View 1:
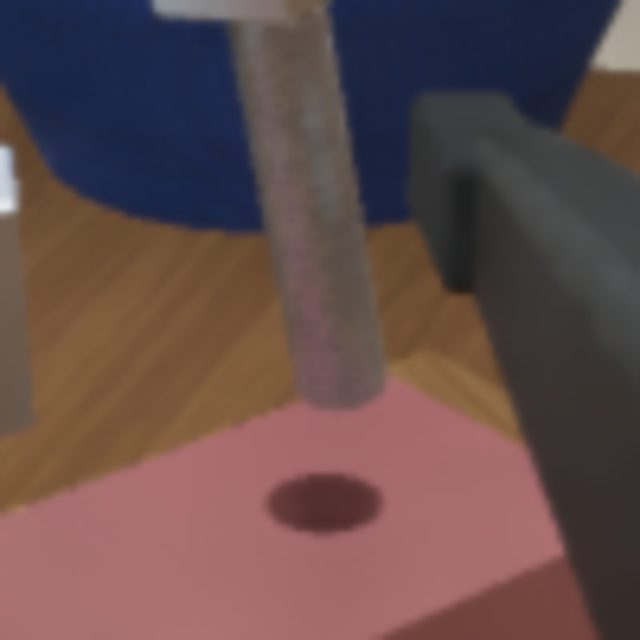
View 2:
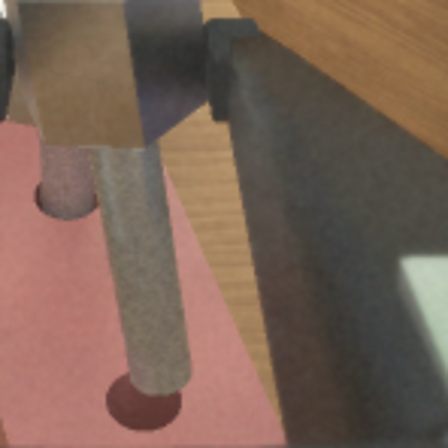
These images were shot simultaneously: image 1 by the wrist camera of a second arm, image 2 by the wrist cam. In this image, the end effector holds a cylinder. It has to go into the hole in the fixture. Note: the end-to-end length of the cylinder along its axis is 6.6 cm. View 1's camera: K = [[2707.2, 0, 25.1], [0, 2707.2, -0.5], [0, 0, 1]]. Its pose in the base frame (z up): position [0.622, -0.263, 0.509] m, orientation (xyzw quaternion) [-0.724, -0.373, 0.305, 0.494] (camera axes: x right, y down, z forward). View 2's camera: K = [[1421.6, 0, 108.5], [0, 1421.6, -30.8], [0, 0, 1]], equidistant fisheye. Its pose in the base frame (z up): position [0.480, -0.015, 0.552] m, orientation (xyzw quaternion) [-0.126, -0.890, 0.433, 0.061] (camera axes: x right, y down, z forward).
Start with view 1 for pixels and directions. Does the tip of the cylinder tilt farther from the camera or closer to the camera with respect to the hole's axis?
Farther
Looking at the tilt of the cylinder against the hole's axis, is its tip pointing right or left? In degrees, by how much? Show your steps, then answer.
Tip at (341, 381)
30 mm back along its center line: (294, 114)
If it were straight, that would be at (330, 81)
The difference has a component of 37.4 px left
At about 11.32 px/mm, that's 37.4 / 11.32 = 3.3 mm
Its top leans asin(3.3 / 30) = 6° that way, so its tip points right
So: Right, 6°
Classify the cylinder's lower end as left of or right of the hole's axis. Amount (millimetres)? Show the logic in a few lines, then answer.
Tip at (341, 381), hole at (324, 502)
Gap along the axis ≈ 11.0 mm
Pushed straight in, it lands at (346, 485)
Its miss has a component of 22.1 px right
Scale that way ≈ 10.69 px/mm
Offset = 22.1 / 10.69 = 2.1 mm
So: Right, 2.1 mm
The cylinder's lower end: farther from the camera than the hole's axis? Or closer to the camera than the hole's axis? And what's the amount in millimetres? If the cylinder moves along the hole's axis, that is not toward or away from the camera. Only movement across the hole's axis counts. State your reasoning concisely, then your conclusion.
View 1: tip at (341, 381), hole at (324, 502)
View 2: tip at (161, 373), hole at (144, 400)
Let g be the gap along the axis, d the offset away from view 1's camera, and s the offset to the right in view 1
s ≈ 2.1 mm
In view 1 it looks 11.1 mm out along the axis: 0.87 g + 0.5 d = 11.1
In view 2 it looks 2.3 mm across the axis (right is positive): 0.95 d - 0.32 s = 2.3
Solving: g = 11.0 mm, d = 3.1 mm
So: Farther, 3.1 mm
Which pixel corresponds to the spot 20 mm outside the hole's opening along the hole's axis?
(316, 309)
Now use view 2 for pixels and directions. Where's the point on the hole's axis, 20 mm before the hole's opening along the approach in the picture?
(146, 316)
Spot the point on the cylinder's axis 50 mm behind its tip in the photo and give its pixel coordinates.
(111, 70)
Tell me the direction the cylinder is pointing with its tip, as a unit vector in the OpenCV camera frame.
[0.14, 0.87, 0.47]
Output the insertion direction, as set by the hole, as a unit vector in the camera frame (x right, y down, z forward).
[0.00, 0.79, 0.62]
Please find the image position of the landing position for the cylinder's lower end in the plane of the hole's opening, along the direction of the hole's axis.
(159, 417)
